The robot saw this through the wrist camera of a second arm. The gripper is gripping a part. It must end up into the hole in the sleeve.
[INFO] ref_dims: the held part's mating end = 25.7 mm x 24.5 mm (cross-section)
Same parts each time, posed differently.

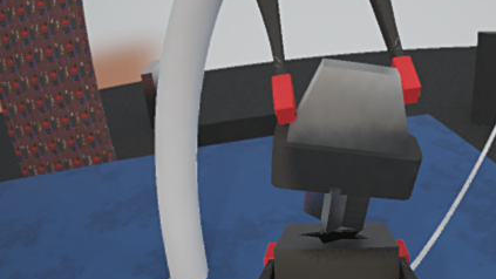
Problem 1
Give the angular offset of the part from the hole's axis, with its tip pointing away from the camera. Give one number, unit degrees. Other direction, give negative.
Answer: 31
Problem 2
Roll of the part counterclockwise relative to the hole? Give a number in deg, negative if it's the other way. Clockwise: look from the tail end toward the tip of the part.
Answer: 2
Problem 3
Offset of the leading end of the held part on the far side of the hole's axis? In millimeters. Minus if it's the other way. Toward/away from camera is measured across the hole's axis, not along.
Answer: 3.5
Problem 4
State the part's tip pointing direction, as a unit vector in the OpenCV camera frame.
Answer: [-0.14, 0.84, 0.53]

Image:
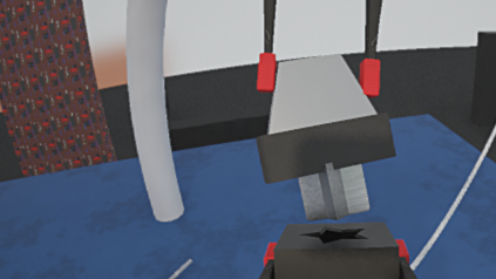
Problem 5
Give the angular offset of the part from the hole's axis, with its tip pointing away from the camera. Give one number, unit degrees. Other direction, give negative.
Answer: -1
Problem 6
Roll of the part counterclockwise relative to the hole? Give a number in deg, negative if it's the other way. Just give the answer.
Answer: 14
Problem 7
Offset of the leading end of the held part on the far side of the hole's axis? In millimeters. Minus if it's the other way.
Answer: 1.5
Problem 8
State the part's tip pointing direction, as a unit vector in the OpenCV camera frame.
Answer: [0.20, 0.98, 0.03]

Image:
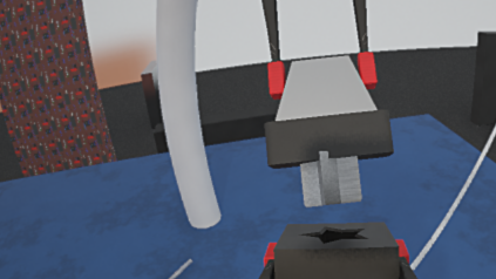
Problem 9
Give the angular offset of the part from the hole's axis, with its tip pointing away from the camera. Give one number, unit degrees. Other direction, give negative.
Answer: -9
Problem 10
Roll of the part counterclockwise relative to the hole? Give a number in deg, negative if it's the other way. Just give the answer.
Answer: 0
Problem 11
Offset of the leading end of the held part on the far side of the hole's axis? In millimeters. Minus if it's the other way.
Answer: 9.8
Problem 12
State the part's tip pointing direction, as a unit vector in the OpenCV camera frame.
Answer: [0.11, 0.99, -0.11]
